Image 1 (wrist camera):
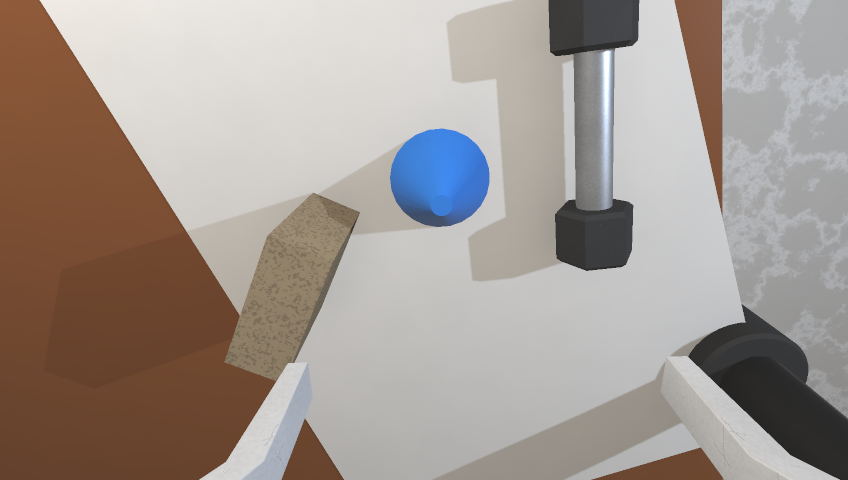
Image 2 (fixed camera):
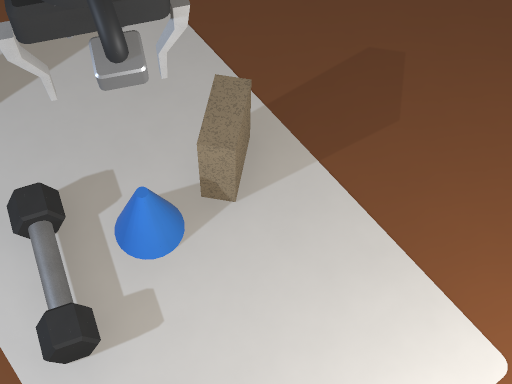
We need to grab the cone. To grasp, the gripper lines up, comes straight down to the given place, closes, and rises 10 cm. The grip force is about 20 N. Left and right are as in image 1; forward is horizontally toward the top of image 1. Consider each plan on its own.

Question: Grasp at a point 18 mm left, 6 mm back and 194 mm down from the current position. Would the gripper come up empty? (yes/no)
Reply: no

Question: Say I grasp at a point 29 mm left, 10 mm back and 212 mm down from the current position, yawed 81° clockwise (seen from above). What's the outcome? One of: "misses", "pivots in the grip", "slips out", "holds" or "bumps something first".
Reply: slips out

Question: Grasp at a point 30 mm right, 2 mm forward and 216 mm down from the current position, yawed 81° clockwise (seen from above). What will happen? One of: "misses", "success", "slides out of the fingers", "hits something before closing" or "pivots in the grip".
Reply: misses

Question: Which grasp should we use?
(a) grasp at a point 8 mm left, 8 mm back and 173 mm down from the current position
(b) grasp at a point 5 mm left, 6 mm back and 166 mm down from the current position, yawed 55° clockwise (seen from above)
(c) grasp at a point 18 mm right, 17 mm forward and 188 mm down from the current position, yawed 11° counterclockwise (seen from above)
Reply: (a)
